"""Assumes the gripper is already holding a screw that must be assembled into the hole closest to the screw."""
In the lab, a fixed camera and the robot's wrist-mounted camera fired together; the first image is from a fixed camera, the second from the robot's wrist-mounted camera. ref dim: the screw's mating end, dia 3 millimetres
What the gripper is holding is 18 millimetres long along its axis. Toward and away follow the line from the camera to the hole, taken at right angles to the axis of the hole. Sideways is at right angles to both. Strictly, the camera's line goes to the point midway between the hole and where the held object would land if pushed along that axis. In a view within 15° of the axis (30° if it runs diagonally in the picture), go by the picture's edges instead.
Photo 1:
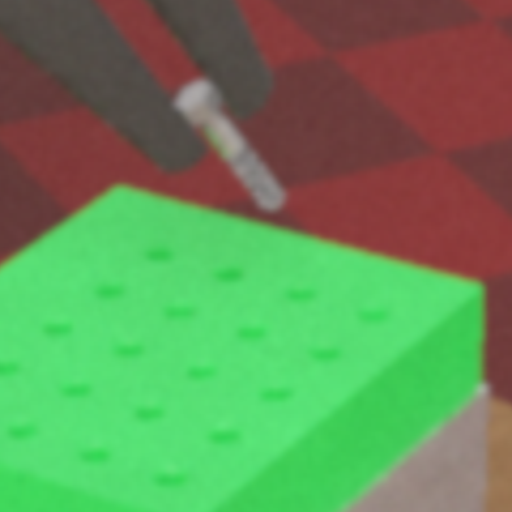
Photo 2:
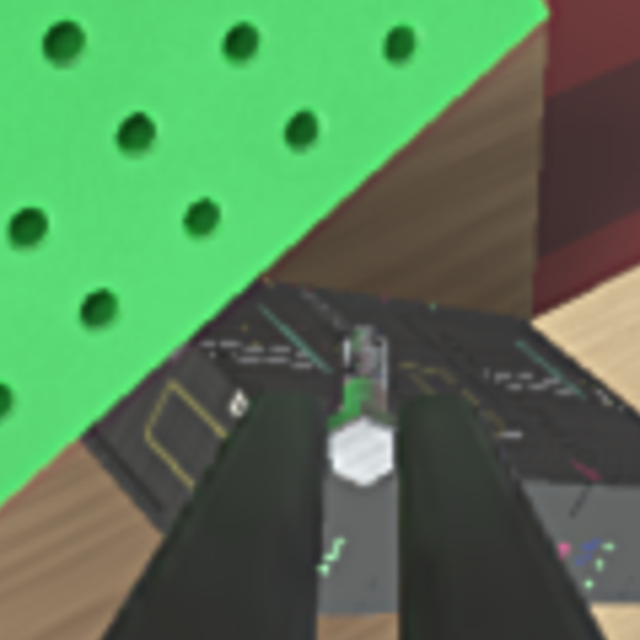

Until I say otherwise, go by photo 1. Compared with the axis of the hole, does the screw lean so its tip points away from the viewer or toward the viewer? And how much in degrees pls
away, 8.1°
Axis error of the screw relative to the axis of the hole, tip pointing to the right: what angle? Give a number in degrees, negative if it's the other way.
31.8
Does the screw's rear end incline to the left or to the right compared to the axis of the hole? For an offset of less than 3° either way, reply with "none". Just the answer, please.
left
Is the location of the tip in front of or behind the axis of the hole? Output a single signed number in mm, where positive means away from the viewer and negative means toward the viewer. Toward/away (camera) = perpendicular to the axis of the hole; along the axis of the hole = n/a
0.7
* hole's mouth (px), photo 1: x=275, y=392
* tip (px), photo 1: x=274, y=201
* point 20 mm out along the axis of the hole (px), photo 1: x=274, y=248
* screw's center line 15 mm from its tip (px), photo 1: x=206, y=112
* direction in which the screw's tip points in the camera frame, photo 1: [0.57, 0.60, 0.56]
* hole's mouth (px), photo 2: x=204, y=219
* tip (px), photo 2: x=365, y=343
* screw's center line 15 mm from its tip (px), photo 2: x=362, y=432
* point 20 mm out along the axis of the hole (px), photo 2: x=321, y=318
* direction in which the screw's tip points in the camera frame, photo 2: [0.00, -0.32, 0.95]
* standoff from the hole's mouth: 25.8 mm
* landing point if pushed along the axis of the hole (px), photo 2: x=208, y=212
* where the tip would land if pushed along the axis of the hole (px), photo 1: x=276, y=389
